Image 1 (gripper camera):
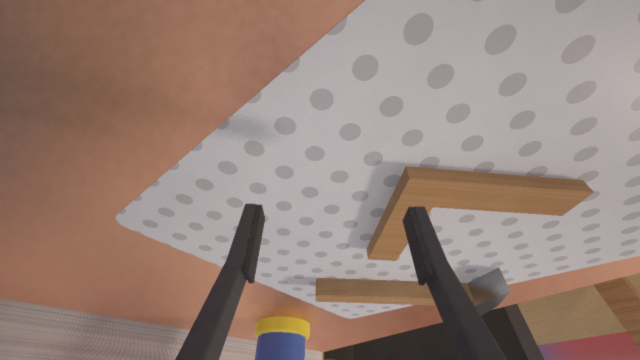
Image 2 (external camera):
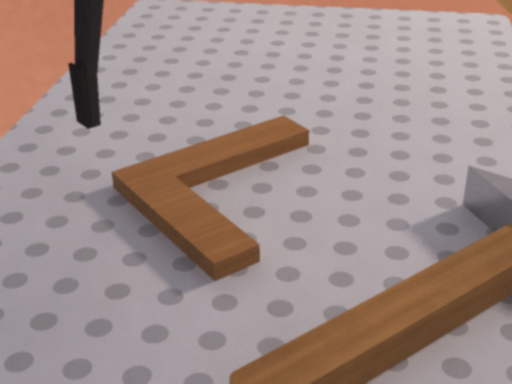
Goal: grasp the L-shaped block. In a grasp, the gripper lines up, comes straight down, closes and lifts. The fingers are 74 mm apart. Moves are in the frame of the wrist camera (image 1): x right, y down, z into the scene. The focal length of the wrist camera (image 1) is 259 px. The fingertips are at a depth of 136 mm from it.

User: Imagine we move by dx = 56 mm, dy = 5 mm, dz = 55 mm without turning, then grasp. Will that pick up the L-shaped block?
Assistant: No.
